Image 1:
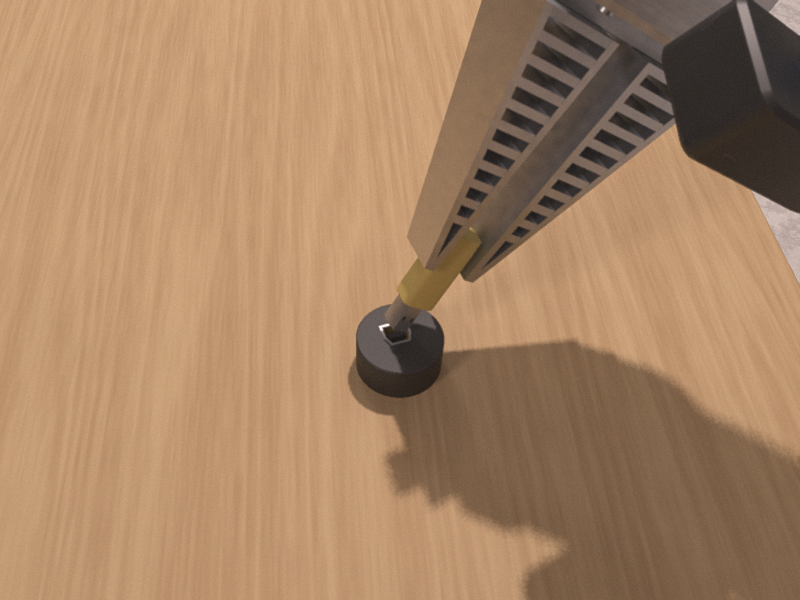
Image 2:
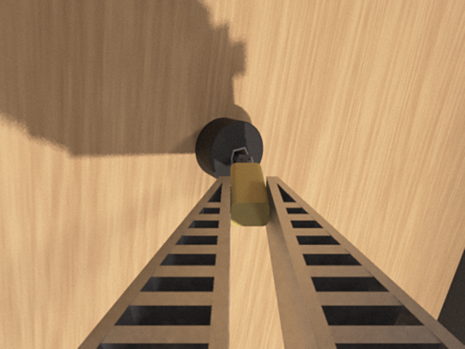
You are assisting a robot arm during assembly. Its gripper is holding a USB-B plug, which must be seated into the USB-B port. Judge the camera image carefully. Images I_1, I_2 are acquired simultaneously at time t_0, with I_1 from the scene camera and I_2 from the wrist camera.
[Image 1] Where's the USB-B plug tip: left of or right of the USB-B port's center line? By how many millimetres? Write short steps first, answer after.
Leading end at (395, 324), USB-B port at (396, 332)
Gap along the axis ≈ 3.8 mm
Pushed straight in, it lands at (395, 330)
Its miss has a component of 1.3 px left
Scale that way ≈ 2.78 px/mm
Offset = 1.3 / 2.78 = 0.5 mm
Final answer: left, 0.5 mm

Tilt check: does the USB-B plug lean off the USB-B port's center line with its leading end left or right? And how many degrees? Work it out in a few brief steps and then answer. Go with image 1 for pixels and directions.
Leading end at (395, 324)
20 mm back along its center line: (425, 282)
If it were straight, that would be at (398, 287)
The difference has a component of 27.8 px right
At about 2.92 px/mm, that's 27.8 / 2.92 = 9.5 mm
Its rear end leans asin(9.5 / 20) = 28° that way, so its leading end points left
Final answer: left, 28°

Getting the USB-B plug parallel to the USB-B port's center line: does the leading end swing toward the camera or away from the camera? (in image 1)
away

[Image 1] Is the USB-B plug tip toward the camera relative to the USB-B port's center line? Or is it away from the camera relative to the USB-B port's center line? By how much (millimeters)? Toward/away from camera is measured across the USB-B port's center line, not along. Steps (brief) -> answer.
Image 1: leading end at (395, 324), USB-B port at (396, 332)
Image 2: leading end at (244, 161), USB-B port at (239, 157)
Let g be the gap along the axis, d the offset away from image 1's camera, and s the offset to the right in image 1
s ≈ -0.5 mm
In image 1 it looks 3.0 mm out along the axis: 0.61 g + 0.79 d = 3.0
In image 2 it looks 0.8 mm across the axis (down is positive): 0.99 d + 0.15 s = 0.8
Solving: g = 3.8 mm, d = 0.9 mm
Final answer: away, 0.9 mm

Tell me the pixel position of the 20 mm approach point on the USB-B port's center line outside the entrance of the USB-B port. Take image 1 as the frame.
(398, 297)

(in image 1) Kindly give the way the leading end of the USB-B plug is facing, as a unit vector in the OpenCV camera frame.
[-0.52, 0.73, 0.44]

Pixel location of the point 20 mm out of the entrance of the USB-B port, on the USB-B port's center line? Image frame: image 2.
(266, 168)

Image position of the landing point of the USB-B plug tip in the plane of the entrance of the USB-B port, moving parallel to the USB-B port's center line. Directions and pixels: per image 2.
(240, 159)
